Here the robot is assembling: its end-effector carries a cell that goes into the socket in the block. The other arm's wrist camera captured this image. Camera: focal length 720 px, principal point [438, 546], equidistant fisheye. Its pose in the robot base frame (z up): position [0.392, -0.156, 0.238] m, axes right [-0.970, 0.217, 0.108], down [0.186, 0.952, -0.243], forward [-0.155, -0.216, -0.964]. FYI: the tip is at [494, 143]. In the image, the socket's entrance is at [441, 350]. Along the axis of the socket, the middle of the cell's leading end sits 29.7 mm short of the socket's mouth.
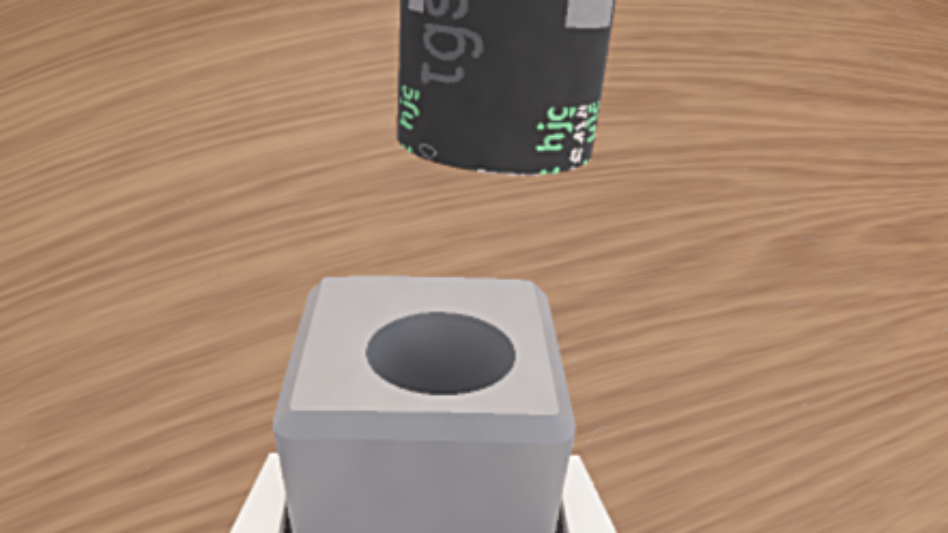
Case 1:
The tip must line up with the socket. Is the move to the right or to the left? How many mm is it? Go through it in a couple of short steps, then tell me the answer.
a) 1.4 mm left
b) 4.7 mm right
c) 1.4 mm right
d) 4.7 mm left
Tip at [494, 143], socket at [441, 350]
Gap along the axis ≈ 29.7 mm
Pushed straight in, it lands at [478, 388]
Its miss has a component of 38.9 px to the right
Scale that way ≈ 8.29 px/mm
Offset = 38.9 / 8.29 = 4.7 mm
So: d

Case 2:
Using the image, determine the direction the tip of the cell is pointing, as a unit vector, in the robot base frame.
[0.04, 0.43, -0.90]

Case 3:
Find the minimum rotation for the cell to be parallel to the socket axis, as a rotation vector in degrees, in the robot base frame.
[1, 1, 1]

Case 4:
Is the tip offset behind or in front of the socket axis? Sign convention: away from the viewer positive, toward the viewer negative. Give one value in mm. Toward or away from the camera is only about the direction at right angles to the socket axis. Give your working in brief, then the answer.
Tip at [494, 143], socket at [441, 350]
Gap along the axis ≈ 29.7 mm
Pushed straight in, it lands at [478, 388]
Its miss has a component of 36.2 px toward the viewer
Scale that way ≈ 4.77 px/mm
Offset = 36.2 / 4.77 = 7.6 mm
So: -7.6

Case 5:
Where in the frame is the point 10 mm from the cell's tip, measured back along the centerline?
[503, 44]

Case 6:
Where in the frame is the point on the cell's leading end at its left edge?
[397, 138]

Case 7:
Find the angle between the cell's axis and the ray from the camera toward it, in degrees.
72 degrees

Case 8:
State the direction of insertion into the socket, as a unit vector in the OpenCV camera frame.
[-0.02, 0.65, 0.76]

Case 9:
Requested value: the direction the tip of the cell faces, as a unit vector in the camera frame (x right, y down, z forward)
[-0.05, 0.64, 0.77]
